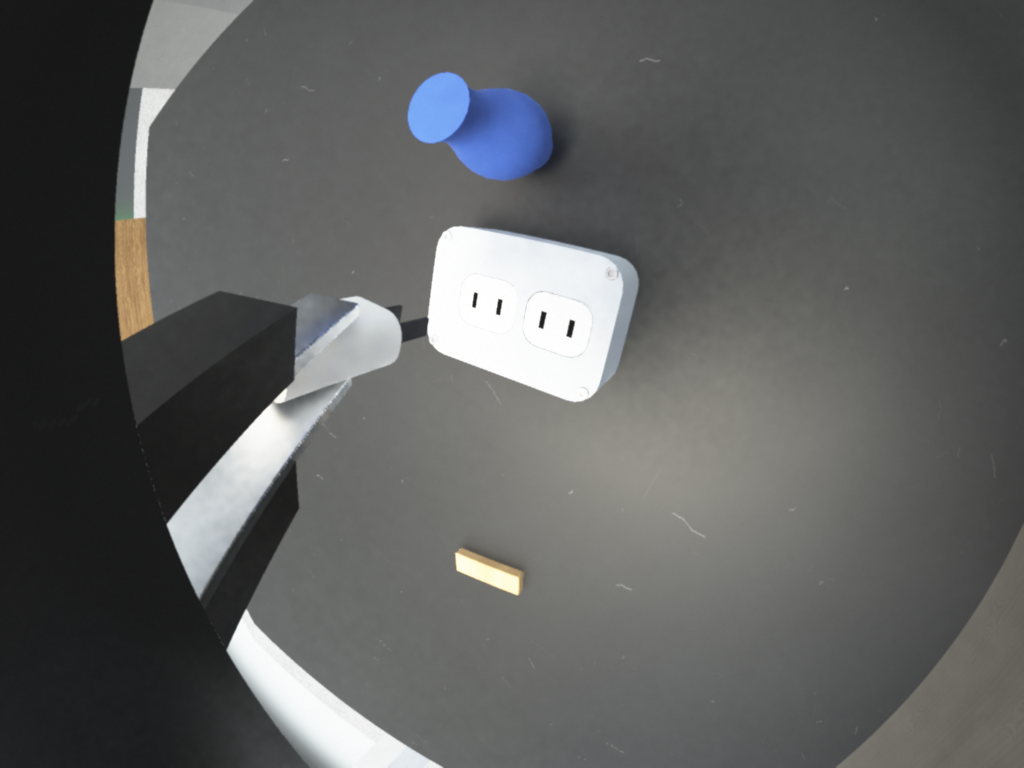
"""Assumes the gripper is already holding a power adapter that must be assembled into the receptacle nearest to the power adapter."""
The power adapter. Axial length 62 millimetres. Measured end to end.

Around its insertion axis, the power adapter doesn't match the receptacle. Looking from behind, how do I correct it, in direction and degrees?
Counter-clockwise by 6°
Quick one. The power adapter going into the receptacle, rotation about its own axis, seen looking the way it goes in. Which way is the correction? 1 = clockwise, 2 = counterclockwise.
2
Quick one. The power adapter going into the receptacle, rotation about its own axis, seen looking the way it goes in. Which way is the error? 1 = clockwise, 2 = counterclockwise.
1
